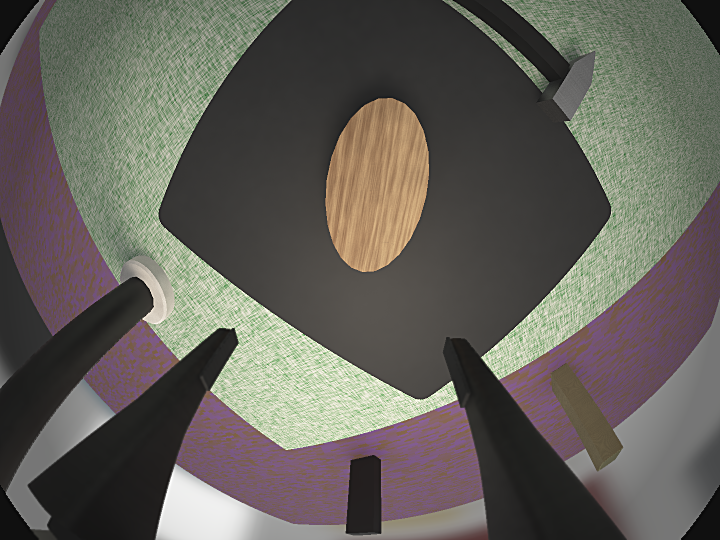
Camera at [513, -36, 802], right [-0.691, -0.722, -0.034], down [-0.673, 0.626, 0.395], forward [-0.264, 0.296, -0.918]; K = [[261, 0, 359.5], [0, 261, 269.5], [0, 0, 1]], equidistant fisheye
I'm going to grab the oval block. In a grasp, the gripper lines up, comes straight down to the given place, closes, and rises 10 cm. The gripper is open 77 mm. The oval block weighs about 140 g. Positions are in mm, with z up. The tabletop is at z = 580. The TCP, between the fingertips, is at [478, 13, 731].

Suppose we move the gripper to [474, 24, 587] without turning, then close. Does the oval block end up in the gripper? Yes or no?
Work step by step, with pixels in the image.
Open fingertips: [306, 244] and [393, 246]
Their height above the table: 7 mm
Way in: a finger hits the oval block at [397, 250].
Answer: No
